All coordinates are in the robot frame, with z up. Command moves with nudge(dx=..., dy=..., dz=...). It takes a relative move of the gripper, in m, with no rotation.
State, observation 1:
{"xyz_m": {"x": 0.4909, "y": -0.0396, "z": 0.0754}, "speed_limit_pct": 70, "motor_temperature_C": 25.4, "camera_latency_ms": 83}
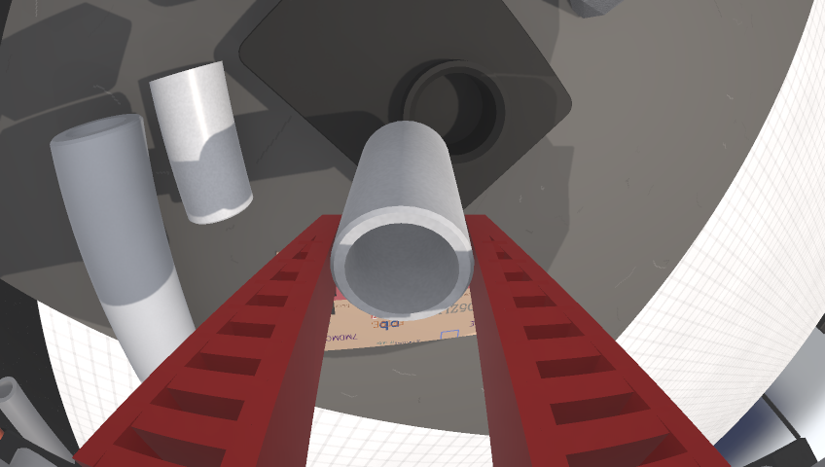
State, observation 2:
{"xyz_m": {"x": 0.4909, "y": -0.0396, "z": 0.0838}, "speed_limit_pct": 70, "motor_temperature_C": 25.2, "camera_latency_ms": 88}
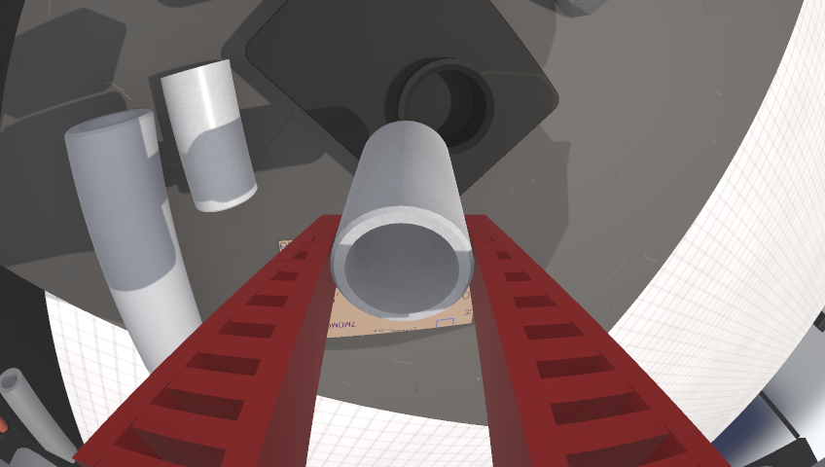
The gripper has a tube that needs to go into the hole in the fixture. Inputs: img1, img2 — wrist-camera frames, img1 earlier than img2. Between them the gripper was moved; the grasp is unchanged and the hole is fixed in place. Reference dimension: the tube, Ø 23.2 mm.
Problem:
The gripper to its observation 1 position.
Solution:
nudge(dx=0.0000, dy=0.0000, dz=-0.0084)
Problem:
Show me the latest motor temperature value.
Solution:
25.2 C
